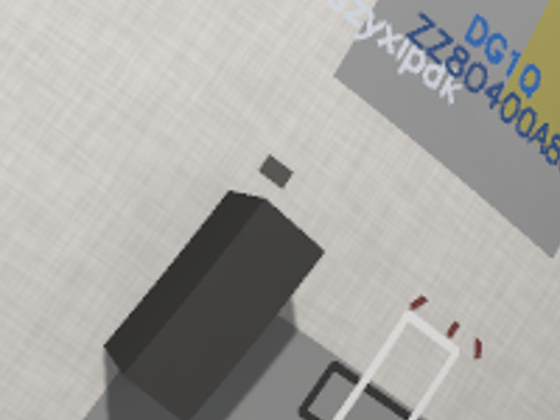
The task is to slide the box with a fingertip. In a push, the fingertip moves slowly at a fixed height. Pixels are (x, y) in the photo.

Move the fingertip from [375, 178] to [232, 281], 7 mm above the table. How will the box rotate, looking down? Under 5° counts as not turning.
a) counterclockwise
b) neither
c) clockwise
b
